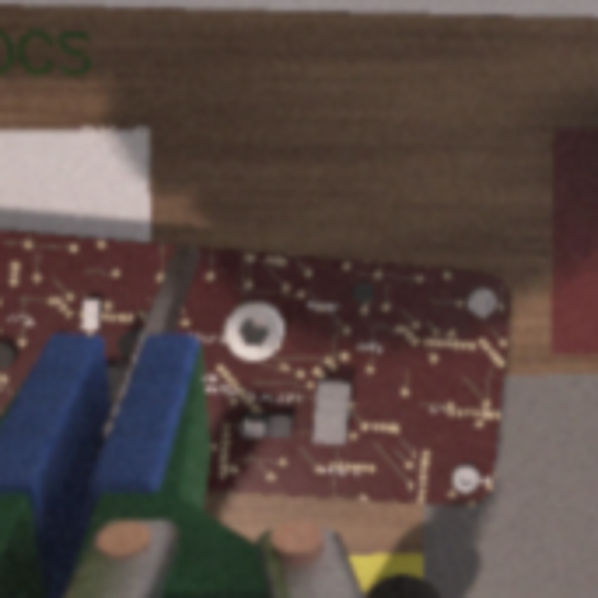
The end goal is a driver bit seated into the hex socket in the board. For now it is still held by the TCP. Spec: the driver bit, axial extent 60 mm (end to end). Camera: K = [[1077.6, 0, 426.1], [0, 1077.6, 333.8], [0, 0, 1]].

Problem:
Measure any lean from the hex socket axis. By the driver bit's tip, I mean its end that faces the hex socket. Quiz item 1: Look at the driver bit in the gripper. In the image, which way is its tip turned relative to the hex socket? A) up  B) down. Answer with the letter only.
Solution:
A
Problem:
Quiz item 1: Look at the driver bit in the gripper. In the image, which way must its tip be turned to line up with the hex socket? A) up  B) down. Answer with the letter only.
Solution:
B
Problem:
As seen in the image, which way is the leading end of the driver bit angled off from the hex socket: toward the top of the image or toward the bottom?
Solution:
top
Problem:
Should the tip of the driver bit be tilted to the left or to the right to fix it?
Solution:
The tip should be tilted to the left.
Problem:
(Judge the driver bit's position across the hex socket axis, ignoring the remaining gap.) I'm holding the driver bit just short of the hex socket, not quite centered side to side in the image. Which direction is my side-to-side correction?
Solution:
Rightward.
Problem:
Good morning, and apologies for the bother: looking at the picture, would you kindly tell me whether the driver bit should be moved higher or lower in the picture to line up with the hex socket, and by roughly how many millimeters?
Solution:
Lower, by 13.5 mm
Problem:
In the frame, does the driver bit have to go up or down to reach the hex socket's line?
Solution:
It has to go down in the frame.
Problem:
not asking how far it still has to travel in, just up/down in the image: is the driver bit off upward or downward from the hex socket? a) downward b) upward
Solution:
b
